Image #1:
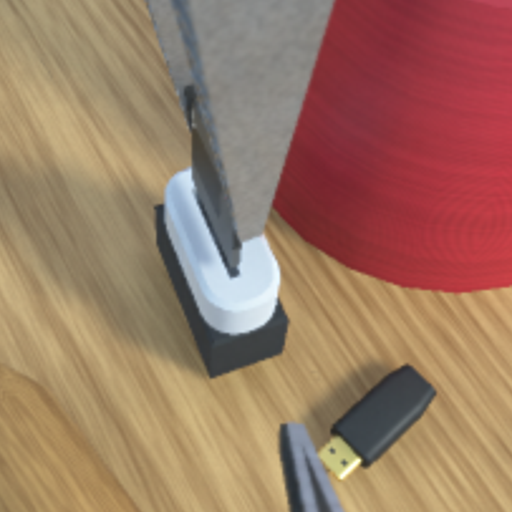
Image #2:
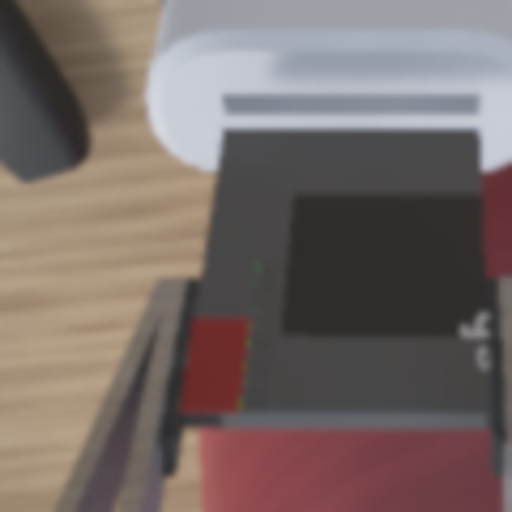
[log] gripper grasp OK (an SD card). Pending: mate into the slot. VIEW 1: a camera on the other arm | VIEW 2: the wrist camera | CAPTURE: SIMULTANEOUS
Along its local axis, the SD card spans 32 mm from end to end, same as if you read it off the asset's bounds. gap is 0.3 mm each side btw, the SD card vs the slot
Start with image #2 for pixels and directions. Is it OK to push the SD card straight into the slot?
Yes. It's lined up and straight, so slide it straight in.
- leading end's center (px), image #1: (215, 221)
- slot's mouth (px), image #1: (215, 230)
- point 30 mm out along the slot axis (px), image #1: (218, 160)
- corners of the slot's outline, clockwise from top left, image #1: (190, 188), (201, 185), (241, 275), (230, 279)
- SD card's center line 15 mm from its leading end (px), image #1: (216, 187)
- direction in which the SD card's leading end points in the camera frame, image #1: [0.04, 0.56, 0.83]
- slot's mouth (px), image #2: (351, 104)
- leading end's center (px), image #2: (352, 134)
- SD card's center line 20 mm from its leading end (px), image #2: (342, 300)
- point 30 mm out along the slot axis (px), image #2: (337, 357)
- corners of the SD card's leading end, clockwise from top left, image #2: (223, 125), (480, 126), (480, 143), (224, 142)
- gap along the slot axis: 4 mm
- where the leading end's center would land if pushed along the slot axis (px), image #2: (353, 104)
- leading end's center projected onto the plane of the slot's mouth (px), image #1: (214, 230)
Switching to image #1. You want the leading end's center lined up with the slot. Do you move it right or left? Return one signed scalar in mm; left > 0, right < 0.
0
